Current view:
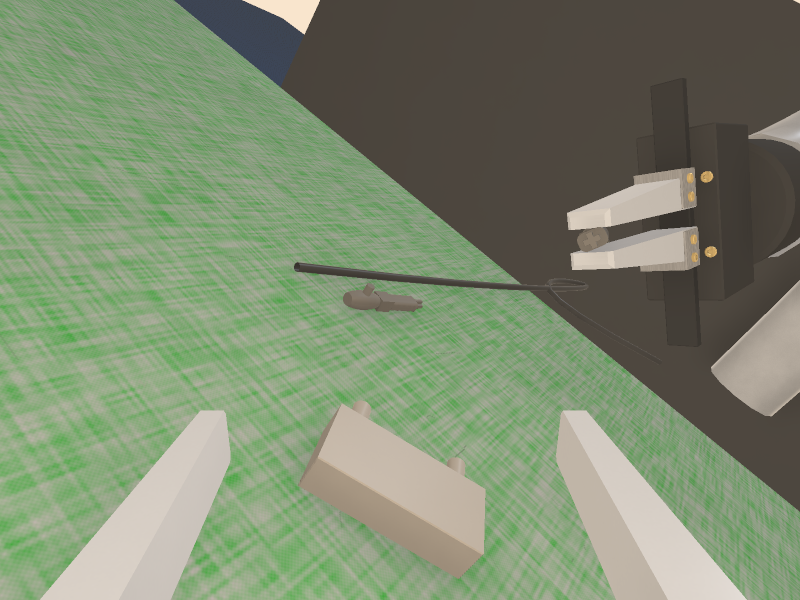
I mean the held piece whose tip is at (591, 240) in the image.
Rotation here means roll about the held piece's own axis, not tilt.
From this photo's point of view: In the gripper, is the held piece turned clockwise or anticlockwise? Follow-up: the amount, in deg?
Anticlockwise, 18°
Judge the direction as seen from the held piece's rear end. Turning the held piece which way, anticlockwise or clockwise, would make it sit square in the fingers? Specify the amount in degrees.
Anticlockwise, 18°
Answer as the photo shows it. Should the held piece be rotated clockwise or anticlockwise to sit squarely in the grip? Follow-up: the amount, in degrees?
Clockwise, 18°
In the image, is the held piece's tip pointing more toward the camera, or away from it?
Toward
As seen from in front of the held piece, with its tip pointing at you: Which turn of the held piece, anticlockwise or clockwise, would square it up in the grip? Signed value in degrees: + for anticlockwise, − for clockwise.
-18
